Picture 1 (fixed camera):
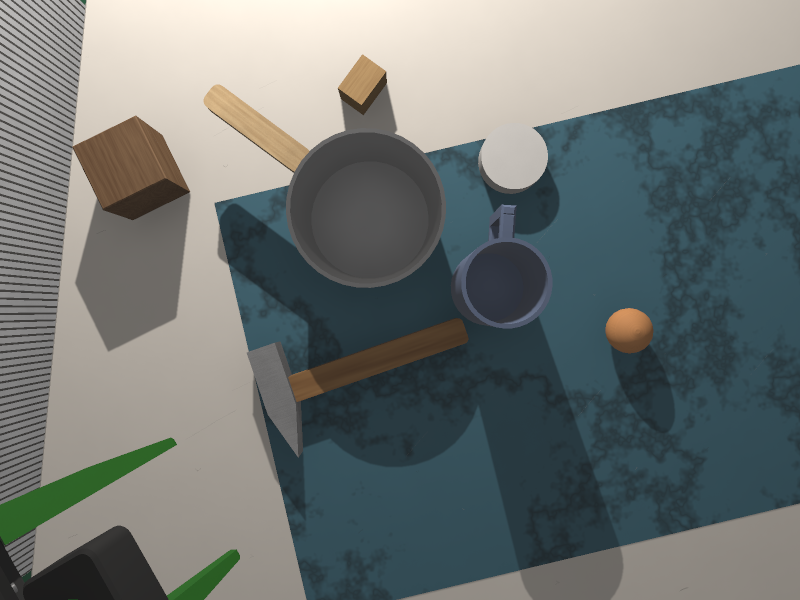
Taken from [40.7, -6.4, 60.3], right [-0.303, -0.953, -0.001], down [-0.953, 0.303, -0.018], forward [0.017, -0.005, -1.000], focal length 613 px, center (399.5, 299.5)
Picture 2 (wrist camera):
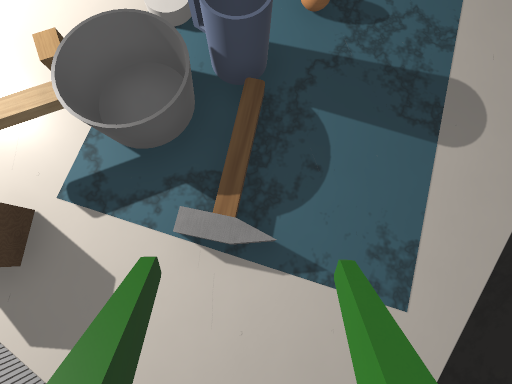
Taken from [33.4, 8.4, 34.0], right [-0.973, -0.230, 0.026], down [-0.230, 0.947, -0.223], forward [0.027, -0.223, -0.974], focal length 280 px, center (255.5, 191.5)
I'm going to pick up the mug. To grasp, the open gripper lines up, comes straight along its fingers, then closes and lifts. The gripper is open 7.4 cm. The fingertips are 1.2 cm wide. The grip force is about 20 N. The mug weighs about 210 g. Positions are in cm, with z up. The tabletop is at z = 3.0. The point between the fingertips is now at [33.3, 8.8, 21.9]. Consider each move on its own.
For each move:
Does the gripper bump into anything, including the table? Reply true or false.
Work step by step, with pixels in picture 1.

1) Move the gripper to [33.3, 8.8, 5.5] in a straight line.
Path of the gripper's tip: [204, 497] to [263, 441]
Height above the table: 18.9 cm to 2.5 cm
Nothing is in the way.
Answer: false

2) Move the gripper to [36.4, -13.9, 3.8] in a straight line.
Path of the gripper's tip: [204, 497] to [492, 331]
Height above the table: 18.9 cm to 0.8 cm
After 26.6 cm, a finger hits the mug at [457, 303].
Answer: true
